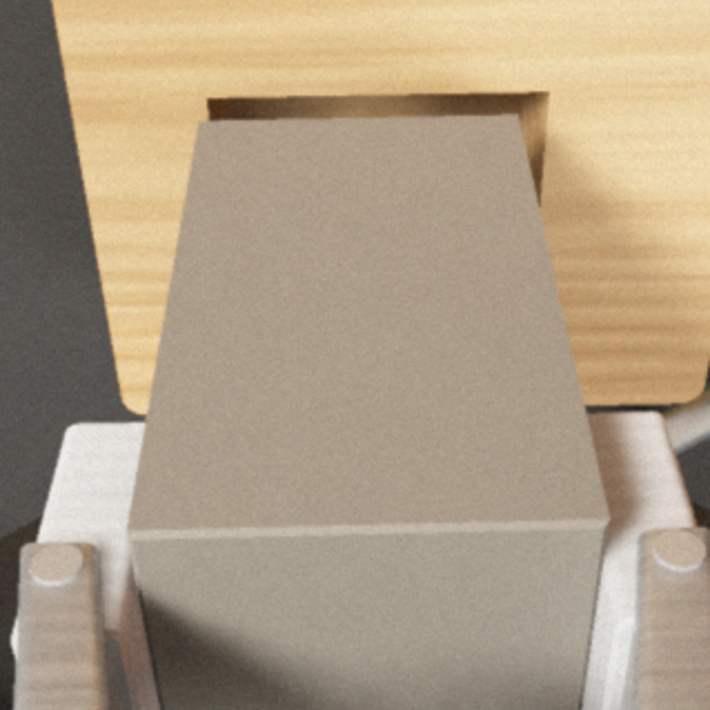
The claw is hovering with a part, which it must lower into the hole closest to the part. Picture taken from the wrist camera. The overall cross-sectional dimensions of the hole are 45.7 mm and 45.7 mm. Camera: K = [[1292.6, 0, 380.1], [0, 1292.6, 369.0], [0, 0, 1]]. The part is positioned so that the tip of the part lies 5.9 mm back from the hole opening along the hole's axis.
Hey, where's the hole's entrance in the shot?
(379, 238)
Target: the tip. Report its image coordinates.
(361, 249)
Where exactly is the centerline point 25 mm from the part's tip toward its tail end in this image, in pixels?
(364, 360)
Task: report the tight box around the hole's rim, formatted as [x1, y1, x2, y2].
[206, 91, 549, 365]
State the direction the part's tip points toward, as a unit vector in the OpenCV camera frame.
[-0.03, -0.63, 0.78]
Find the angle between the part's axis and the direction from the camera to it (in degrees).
33.6
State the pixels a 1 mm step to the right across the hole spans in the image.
6.9
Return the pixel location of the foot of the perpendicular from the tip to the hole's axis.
(380, 262)
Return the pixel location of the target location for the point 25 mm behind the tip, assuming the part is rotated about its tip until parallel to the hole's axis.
(363, 361)
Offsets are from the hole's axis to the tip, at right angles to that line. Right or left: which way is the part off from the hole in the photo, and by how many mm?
Left, 2.6 mm
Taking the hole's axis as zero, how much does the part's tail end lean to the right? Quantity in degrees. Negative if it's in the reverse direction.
0.1
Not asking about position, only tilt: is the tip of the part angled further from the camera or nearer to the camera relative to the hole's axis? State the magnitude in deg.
0.1° further
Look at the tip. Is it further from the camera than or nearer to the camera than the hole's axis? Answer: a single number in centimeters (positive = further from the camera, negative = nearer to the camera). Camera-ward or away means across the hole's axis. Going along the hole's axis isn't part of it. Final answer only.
-0.22
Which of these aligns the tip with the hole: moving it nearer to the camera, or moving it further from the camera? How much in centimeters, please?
0.22 cm further
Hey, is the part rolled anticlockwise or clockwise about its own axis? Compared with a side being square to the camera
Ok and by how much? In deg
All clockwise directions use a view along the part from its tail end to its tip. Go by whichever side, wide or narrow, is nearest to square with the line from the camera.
0.1° clockwise
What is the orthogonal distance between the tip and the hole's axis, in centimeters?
0.35
